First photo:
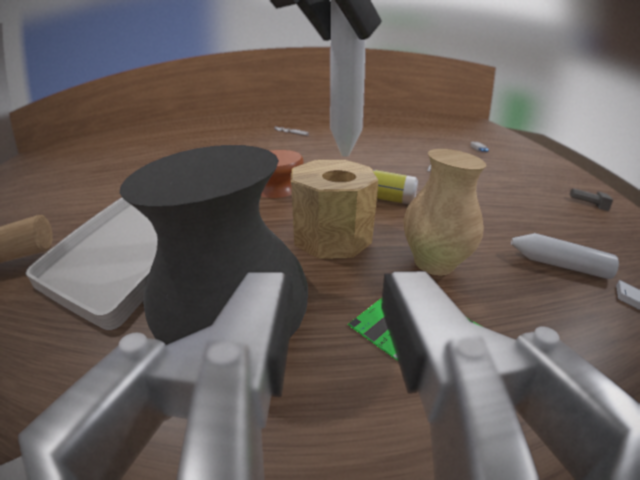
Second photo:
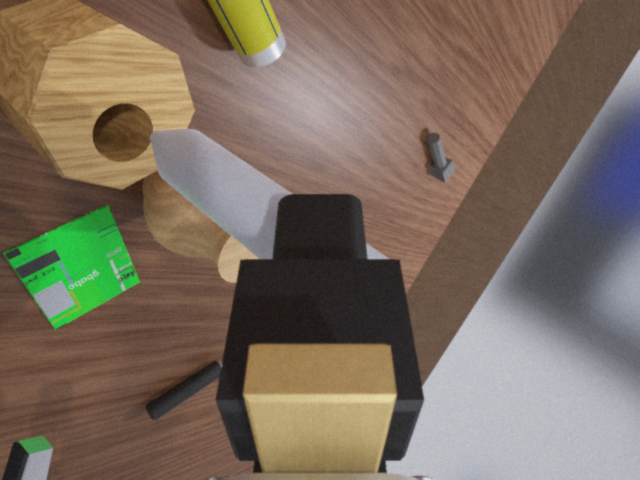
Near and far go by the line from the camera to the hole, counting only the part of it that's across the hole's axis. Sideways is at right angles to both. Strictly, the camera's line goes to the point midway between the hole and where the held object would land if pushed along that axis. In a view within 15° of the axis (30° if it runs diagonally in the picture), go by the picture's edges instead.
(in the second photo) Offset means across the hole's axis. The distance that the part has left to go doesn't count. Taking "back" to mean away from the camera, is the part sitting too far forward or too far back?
too far back
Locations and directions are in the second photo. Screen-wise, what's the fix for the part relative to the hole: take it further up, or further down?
Take it further down on the screen.
